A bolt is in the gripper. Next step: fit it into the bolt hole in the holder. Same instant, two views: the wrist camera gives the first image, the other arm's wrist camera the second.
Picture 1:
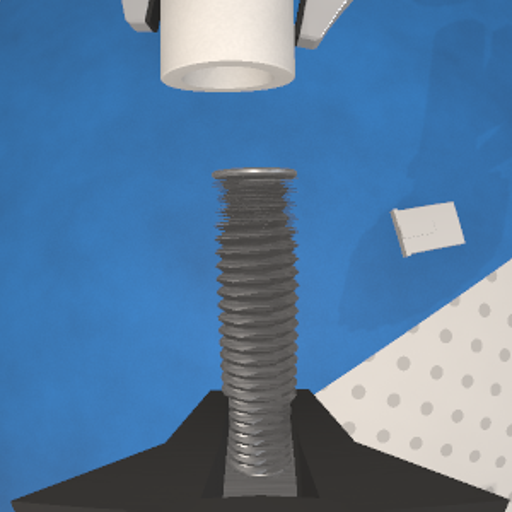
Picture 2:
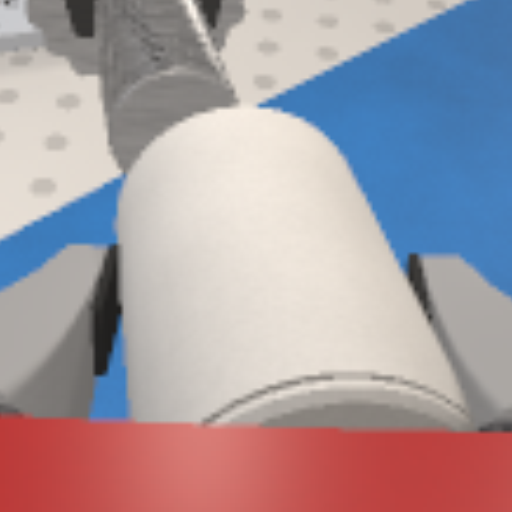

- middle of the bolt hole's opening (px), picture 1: [227, 78]
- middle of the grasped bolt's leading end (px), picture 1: [254, 170]
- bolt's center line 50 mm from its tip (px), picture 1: [259, 371]
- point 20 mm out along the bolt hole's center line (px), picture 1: [229, 158]
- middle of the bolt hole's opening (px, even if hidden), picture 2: [238, 219]
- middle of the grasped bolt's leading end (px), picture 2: [176, 133]
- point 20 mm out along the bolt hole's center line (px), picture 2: [220, 154]
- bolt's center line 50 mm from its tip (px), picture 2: [148, 21]
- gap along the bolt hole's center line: 23 mm
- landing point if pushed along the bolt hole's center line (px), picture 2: [191, 205]
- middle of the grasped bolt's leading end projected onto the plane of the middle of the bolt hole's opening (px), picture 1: [253, 75]

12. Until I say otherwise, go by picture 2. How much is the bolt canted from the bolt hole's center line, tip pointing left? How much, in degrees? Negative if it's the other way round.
-1.1

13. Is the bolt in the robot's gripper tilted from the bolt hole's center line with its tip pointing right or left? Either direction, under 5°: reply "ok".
ok

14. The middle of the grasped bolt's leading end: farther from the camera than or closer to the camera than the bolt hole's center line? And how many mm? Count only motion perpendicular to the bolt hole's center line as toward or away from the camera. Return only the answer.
closer, 3 mm

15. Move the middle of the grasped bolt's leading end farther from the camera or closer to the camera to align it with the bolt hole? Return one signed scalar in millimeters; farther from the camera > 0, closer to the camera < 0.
3

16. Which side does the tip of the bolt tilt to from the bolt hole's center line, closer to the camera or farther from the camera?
farther

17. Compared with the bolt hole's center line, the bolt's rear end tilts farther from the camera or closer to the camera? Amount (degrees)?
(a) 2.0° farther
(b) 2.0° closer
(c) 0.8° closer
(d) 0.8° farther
b

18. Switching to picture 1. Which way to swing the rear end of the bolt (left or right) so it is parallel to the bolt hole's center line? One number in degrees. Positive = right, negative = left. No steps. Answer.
-1.4
